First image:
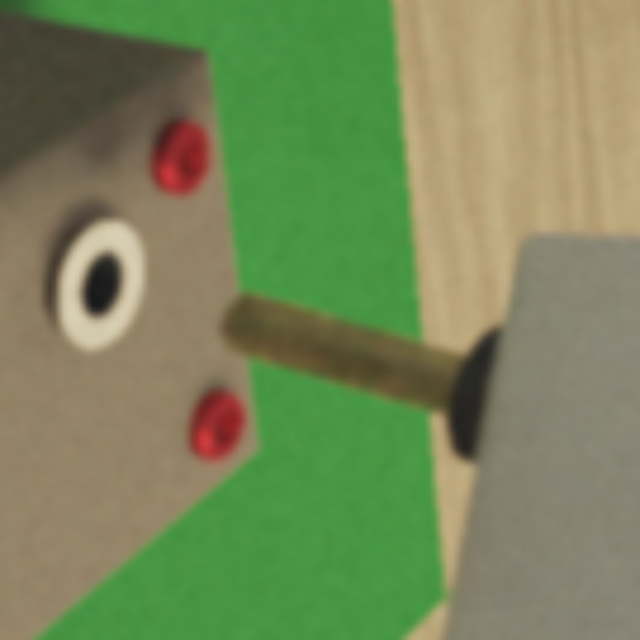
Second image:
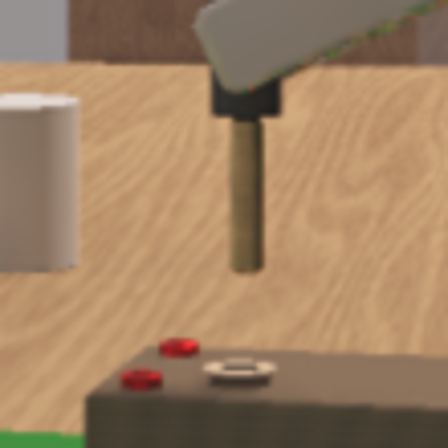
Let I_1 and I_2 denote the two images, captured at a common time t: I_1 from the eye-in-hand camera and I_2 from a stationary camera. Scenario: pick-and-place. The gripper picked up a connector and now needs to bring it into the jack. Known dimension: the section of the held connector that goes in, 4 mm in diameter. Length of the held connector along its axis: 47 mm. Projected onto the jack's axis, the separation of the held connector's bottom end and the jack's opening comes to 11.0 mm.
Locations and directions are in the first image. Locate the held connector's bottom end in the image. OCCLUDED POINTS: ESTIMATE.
[233, 319]
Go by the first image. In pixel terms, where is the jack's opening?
[101, 284]
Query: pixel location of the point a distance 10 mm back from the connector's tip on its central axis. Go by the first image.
[369, 360]
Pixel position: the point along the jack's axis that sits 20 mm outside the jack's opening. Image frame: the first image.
[363, 347]
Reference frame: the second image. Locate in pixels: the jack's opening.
[239, 367]
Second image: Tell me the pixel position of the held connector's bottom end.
[246, 273]
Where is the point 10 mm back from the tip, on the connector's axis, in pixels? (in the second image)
[246, 185]
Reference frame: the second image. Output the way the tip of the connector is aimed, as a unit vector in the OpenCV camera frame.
[0.00, 0.99, -0.10]
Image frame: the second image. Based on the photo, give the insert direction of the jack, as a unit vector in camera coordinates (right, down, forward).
[0.00, 1.00, -0.04]
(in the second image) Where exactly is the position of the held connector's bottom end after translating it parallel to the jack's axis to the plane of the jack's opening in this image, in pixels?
[247, 368]
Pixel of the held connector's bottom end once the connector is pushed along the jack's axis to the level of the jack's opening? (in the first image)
[91, 286]
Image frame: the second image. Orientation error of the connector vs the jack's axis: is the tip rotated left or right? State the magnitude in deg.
0.2° left
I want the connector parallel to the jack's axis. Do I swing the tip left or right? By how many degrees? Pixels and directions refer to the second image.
0.2° right
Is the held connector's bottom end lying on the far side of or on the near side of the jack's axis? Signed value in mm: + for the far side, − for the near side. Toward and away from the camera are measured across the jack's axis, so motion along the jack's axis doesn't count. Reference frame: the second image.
-0.6
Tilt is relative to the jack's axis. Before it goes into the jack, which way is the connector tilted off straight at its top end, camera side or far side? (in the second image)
Far side
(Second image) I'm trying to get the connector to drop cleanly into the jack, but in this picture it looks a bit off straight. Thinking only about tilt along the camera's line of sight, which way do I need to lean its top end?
Toward the camera
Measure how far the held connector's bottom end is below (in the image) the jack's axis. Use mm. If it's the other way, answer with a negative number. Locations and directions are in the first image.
0.2
